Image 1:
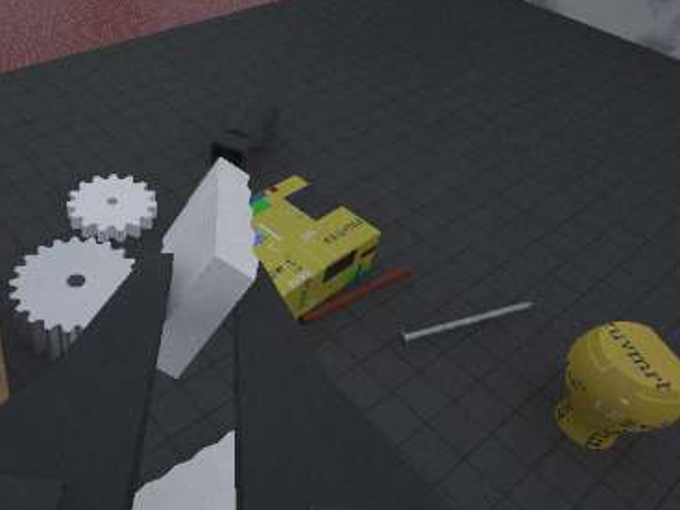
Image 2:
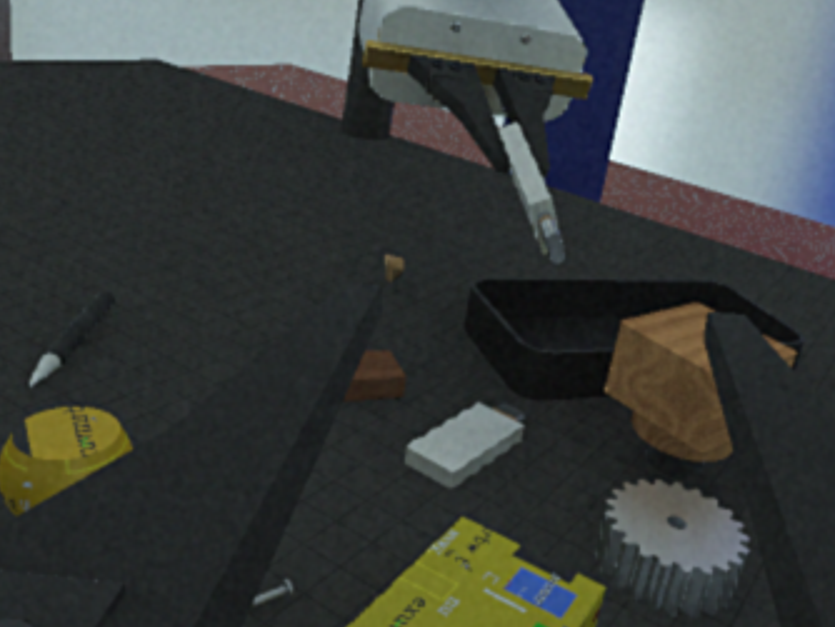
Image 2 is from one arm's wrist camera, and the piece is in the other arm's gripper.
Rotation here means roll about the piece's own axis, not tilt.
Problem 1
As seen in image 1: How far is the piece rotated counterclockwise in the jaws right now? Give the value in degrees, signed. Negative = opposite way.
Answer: -29
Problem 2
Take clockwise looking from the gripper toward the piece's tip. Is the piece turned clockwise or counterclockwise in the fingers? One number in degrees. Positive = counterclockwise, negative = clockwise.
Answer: -29
